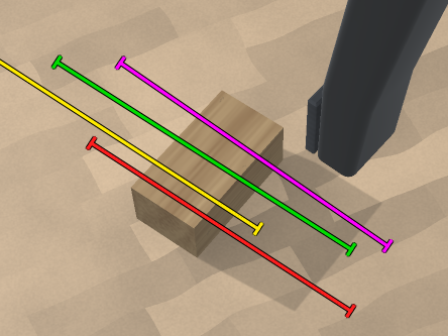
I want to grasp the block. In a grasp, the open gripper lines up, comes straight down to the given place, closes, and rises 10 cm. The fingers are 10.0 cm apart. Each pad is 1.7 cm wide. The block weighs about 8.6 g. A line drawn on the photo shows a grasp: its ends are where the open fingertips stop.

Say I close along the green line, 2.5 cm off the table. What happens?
The fingers miss it, and close on air.
